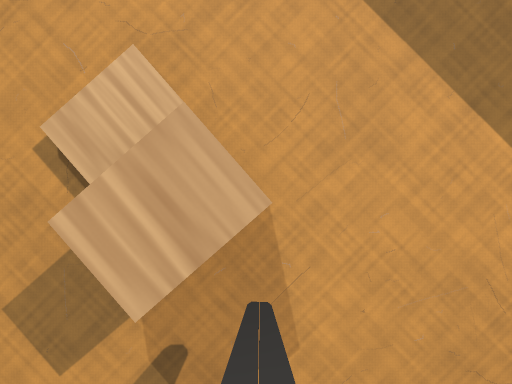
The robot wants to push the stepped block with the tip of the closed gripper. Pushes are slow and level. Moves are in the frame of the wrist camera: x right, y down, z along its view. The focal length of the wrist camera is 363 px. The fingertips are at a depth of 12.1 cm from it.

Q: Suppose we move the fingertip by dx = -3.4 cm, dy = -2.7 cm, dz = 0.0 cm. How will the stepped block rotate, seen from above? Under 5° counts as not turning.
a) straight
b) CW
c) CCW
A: b

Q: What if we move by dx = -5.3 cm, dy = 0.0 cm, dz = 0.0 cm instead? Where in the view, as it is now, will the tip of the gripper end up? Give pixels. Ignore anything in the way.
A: [101, 306]

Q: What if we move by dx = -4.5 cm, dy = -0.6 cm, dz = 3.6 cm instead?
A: [154, 266]

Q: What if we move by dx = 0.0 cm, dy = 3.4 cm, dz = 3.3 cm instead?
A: [258, 361]
